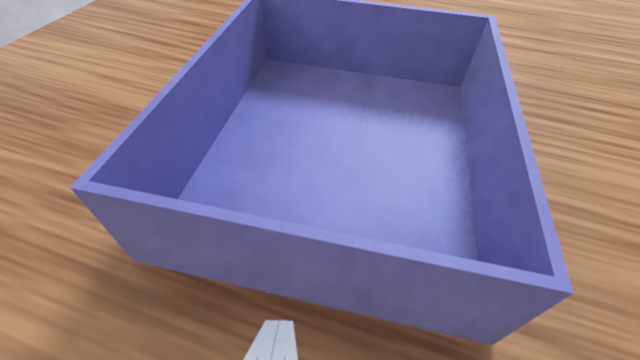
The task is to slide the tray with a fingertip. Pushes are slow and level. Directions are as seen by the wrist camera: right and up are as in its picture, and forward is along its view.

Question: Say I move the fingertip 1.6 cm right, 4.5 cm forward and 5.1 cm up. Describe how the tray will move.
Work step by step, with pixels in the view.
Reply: The push goes from [279, 328] to [328, 163].
In the view, it goes mostly up.
The center of mass is at [341, 131]. Projected to the push's height, it's at [344, 103].
The push's line passes through the center of mass.
Pushing up, through the center of mass, slides it with almost no turn.
Answer: It slides along with almost no turn.

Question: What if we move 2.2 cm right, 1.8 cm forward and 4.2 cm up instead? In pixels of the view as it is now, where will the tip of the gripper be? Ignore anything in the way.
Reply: [347, 187]

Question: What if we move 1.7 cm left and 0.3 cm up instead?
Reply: [221, 316]

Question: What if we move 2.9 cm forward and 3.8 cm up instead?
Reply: [288, 195]

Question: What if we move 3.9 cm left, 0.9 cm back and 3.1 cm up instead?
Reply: [131, 227]

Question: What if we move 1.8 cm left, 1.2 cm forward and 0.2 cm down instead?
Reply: [229, 316]
